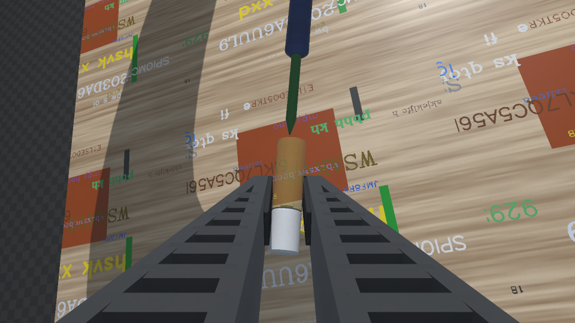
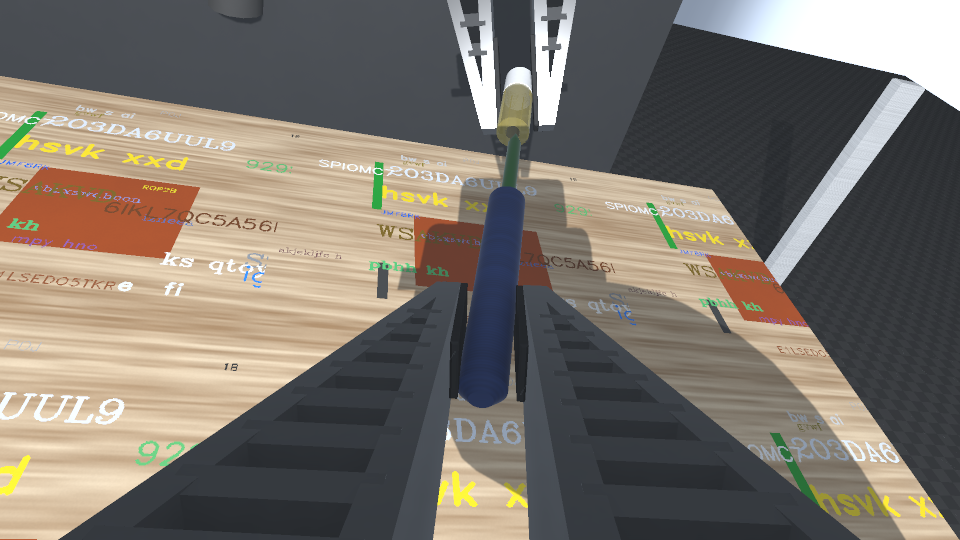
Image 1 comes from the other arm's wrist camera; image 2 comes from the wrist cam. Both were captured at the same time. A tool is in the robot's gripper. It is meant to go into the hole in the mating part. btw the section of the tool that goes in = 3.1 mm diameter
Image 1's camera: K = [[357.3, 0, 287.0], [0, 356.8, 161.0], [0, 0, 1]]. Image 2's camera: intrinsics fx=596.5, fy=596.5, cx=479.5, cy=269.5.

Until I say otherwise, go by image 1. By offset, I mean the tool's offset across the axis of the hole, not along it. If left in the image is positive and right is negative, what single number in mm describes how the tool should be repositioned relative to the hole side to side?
-0.9 mm
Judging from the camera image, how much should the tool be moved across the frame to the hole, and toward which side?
0.9 mm toward the right
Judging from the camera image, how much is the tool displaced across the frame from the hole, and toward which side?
0.9 mm toward the left
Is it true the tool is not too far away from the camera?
Yes
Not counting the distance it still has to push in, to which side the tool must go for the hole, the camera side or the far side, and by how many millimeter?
To the far side, 0.6 mm.
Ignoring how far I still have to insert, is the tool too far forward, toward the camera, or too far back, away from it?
It's too far forward.
